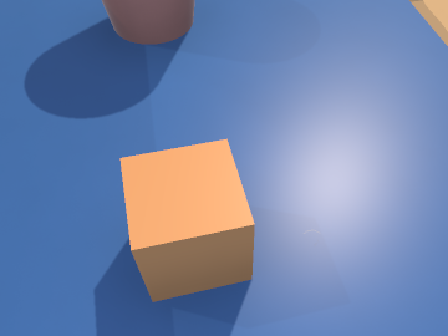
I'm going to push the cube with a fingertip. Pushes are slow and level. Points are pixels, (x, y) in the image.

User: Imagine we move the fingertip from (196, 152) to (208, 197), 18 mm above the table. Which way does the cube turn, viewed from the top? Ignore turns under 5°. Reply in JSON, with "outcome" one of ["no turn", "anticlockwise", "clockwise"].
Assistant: {"outcome": "clockwise"}
